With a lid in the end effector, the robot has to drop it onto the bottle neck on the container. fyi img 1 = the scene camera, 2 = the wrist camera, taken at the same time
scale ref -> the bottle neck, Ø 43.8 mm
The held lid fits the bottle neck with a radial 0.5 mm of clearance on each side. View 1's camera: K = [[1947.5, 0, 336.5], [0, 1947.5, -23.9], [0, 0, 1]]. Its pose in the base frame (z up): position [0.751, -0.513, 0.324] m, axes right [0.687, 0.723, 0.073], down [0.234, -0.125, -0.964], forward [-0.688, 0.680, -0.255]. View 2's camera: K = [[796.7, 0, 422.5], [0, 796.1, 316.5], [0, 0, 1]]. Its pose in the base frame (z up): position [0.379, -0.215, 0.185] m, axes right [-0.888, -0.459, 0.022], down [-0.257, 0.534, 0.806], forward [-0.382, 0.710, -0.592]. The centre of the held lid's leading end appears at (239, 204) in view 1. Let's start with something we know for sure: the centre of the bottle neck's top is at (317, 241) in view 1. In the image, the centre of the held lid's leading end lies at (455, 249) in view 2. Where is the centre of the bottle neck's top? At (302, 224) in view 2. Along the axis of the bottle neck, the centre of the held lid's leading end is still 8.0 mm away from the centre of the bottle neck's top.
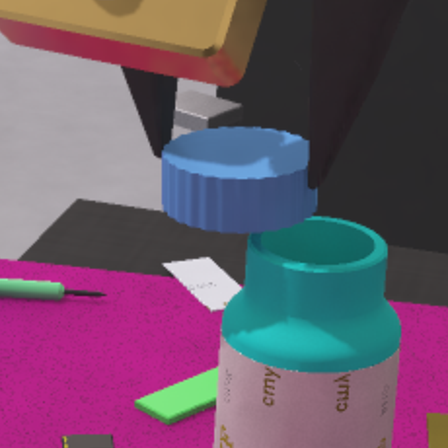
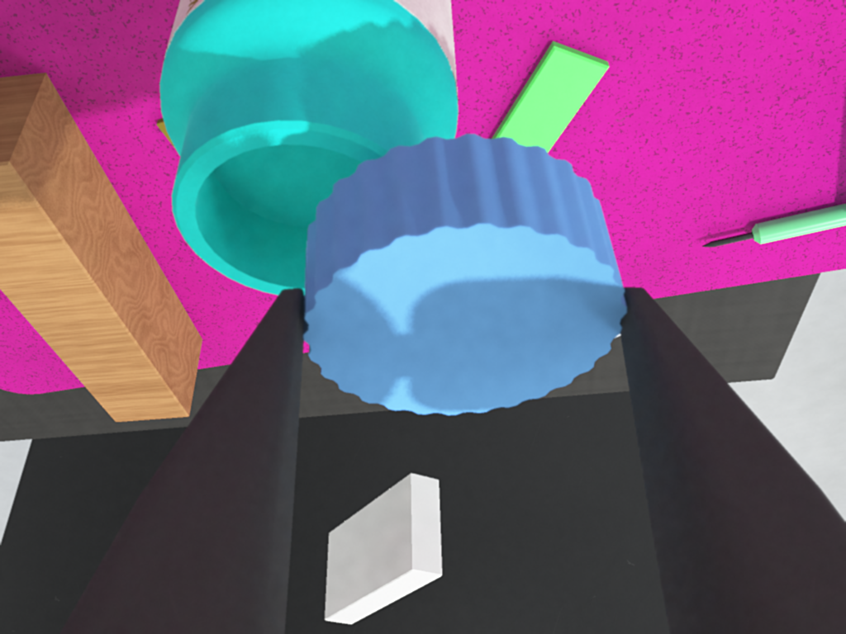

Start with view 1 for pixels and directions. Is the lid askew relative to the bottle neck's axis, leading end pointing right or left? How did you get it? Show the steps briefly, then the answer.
Leading end at (239, 204)
10 mm back along its center line: (240, 174)
If it were straight, that would be at (241, 174)
The difference has a component of 1.4 px left
At about 3.21 px/mm, that's 1.4 / 3.21 = 0.4 mm
Its back end leans asin(0.4 / 10) = 2° that way, so its leading end points right
Answer: Right

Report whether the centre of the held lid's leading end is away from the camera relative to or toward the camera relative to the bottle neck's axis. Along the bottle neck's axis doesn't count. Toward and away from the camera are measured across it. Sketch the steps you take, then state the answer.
View 1: leading end at (239, 204), bottle neck at (317, 241)
View 2: leading end at (455, 249), bottle neck at (302, 224)
Let g be the gap along the axis, d the offset away from view 1's camera, and s the offset to the right in view 1
s ≈ -25.1 mm
In view 1 it looks 9.8 mm out along the axis: 0.92 g + 0.38 d + 0.01 s = 9.8
In view 2 it looks 25.2 mm across the axis (right is positive): 0.5 d - 0.87 s = 25.2
Solving: g = 8.1 mm, d = 6.7 mm
Answer: Away
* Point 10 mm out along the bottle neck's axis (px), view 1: (320, 211)
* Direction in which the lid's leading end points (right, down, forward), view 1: [-0.03, 0.97, 0.25]
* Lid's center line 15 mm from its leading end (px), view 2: (463, 322)
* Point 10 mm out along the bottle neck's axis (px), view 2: (297, 268)
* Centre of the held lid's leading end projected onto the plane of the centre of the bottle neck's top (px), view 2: (452, 214)
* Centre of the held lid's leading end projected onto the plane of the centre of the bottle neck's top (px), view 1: (238, 227)

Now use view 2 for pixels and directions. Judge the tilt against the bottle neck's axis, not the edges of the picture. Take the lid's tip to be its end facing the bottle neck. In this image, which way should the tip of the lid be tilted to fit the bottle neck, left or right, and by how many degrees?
Right, 2 degrees

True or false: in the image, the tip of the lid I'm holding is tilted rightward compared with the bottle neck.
False

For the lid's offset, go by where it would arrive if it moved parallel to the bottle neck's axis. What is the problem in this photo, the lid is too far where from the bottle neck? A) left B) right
B
